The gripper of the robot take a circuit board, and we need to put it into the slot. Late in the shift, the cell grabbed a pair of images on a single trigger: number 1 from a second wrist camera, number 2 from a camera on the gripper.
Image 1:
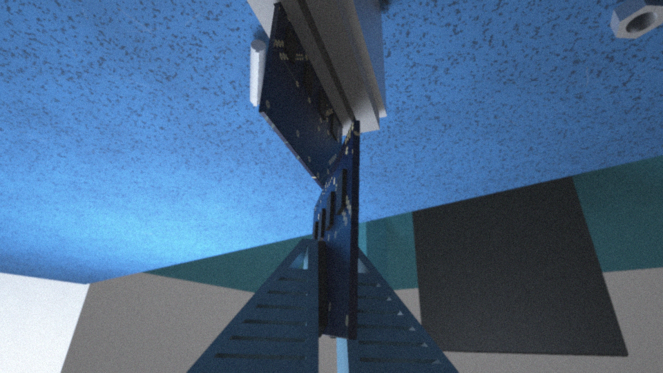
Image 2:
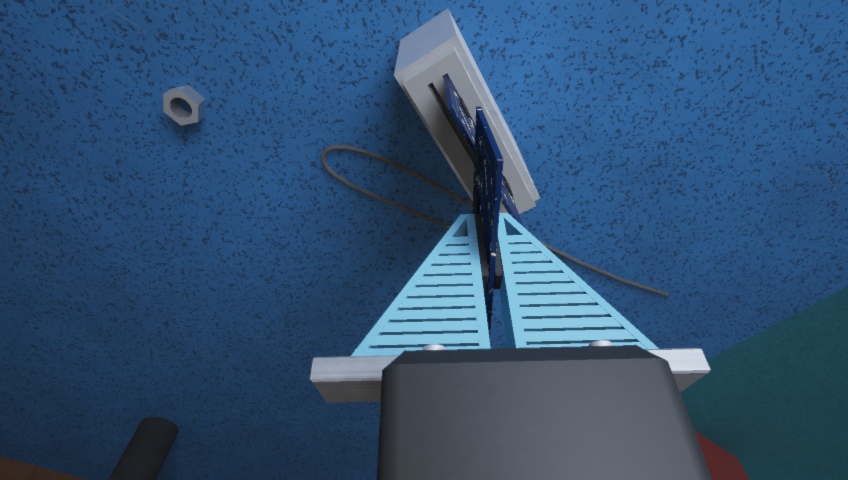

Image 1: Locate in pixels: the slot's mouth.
(333,75)
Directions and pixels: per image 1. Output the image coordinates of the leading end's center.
(330,176)
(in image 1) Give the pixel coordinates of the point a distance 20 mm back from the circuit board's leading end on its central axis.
(327,240)
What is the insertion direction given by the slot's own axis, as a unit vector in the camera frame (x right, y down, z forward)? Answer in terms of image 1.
[0.03, -0.90, 0.44]
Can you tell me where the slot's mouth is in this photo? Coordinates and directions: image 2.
(466,145)
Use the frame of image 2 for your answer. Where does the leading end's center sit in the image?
(475,192)
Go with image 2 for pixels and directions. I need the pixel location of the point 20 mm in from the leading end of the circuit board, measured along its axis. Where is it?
(481,219)
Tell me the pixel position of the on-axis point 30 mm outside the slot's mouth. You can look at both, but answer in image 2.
(472,177)
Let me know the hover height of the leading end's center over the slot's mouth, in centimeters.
4.11
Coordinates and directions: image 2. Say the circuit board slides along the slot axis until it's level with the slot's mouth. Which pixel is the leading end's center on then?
(465,145)
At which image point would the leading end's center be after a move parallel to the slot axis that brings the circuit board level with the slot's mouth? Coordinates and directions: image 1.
(334,75)
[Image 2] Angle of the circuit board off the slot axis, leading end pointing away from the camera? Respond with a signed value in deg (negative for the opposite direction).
3.0
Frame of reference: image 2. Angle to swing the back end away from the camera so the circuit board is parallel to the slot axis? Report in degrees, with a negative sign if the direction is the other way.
3.0
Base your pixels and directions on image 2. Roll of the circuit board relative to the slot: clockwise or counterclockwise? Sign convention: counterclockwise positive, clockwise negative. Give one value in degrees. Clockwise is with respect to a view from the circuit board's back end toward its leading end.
-29.2
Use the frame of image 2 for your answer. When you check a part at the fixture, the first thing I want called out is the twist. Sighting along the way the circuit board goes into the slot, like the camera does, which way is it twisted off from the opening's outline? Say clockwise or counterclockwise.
clockwise
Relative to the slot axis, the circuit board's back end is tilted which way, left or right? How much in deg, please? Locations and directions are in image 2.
1.1° right
